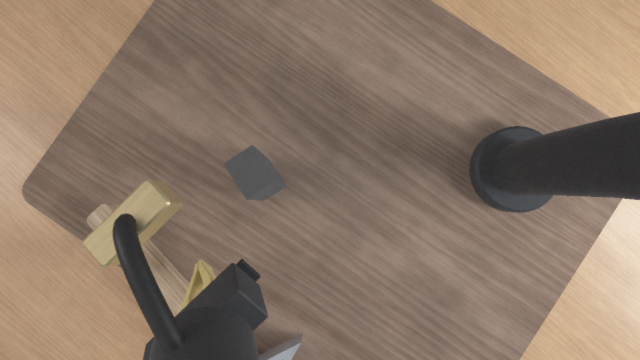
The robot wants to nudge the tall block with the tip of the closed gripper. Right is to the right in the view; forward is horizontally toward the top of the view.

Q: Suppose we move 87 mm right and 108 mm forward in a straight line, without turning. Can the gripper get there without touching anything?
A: No.
